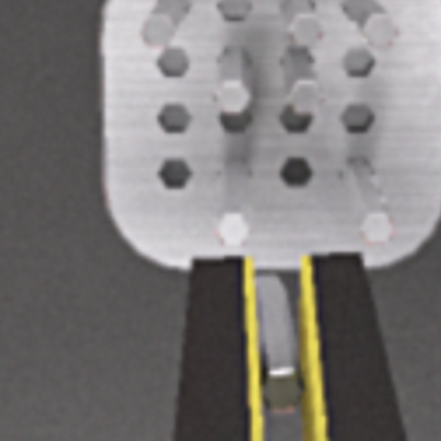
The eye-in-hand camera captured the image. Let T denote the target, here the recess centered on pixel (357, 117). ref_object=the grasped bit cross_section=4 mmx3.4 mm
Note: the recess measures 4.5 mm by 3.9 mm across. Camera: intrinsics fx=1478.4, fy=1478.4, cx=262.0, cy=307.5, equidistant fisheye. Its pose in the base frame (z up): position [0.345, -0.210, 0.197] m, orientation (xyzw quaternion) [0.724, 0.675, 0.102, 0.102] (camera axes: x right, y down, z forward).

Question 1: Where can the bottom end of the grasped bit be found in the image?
[266, 290]
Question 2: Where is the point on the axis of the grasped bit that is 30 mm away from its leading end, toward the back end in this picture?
[278, 368]
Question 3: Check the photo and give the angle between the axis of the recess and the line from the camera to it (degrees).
10.1 degrees
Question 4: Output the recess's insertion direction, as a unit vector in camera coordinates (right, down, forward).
[-0.01, -0.29, 0.96]
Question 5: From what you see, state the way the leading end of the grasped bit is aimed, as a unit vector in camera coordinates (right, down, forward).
[-0.03, -0.23, 0.97]
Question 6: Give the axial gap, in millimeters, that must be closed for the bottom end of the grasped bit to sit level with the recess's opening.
Hard to tell from nearly end-on: probably 28 to 49 mm. A side view would help.
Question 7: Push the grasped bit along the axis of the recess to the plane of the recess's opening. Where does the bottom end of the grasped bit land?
[263, 207]
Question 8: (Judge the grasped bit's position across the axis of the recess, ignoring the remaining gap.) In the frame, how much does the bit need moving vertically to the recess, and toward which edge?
11.9 mm, toward the top edge
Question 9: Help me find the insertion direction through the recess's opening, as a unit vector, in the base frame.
[0.00, 0.00, -1.00]
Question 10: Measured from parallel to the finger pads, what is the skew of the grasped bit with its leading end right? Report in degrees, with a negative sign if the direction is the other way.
0.0
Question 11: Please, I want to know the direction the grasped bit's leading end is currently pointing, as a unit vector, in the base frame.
[0.05, -0.03, -1.00]
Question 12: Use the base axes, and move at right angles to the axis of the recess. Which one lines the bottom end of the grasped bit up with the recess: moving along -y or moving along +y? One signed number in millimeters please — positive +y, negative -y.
13.0
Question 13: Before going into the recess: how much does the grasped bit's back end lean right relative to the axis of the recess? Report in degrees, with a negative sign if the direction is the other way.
1.2
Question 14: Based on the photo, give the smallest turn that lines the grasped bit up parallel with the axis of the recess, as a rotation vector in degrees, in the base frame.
[1, 3, 0]
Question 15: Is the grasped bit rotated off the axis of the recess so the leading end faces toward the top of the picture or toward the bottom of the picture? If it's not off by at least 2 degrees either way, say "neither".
down
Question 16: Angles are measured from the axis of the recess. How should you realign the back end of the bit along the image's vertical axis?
Tilt it down
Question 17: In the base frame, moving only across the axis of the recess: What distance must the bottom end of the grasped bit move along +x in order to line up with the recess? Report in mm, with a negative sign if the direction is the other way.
-11.0
